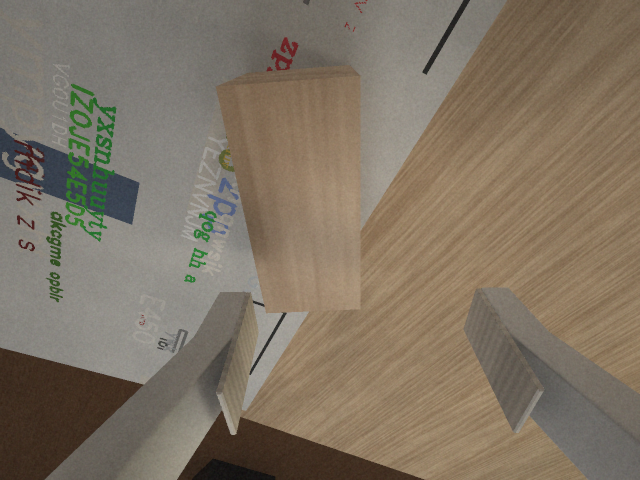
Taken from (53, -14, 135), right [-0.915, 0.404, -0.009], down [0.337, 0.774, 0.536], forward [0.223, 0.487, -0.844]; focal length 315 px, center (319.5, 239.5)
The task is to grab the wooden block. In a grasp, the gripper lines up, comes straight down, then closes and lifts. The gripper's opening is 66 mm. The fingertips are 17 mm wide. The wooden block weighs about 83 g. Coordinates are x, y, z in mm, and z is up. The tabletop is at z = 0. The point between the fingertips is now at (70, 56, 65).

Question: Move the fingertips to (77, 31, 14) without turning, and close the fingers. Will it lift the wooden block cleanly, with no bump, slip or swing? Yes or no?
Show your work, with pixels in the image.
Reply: Open fingertips: (233, 187) and (393, 183)
Their height above the table: 14 mm
Way in: clear.
The fingers overlap it by 28 mm from their tips.
Width at the pads: 38 mm
Once gripped, the pads press on it head-on.
Weight: about 83 g
Center of mass: (305, 194), 1 mm horizontally from the middle of where it's gripped
The pads can hold that.
Answer: Yes

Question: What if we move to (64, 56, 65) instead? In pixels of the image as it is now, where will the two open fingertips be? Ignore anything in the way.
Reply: (272, 306) and (489, 303)

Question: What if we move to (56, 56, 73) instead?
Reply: (292, 321) and (533, 318)

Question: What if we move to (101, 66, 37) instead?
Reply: (216, 302) and (372, 300)
